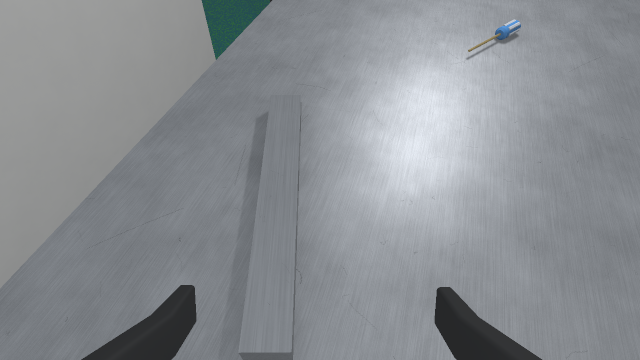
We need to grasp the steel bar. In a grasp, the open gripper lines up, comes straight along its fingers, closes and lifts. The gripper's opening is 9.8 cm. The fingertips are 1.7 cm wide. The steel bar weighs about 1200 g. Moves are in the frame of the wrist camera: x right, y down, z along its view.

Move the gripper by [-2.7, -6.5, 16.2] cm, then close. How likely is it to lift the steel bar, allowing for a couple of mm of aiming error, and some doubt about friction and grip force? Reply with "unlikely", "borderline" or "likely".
borderline

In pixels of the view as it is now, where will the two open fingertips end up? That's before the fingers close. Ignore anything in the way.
[230, 163] and [343, 164]

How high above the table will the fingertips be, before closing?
2.5 cm

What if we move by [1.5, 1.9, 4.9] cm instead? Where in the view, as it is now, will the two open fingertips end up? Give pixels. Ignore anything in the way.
[255, 306] and [433, 308]

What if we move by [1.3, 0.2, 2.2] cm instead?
[239, 292] and [447, 294]

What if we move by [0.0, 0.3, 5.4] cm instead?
[230, 276] and [403, 277]

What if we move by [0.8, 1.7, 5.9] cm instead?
[246, 297] and [415, 298]

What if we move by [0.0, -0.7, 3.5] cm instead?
[220, 266] and [412, 268]

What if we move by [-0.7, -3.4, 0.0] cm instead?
[177, 221] and [417, 223]
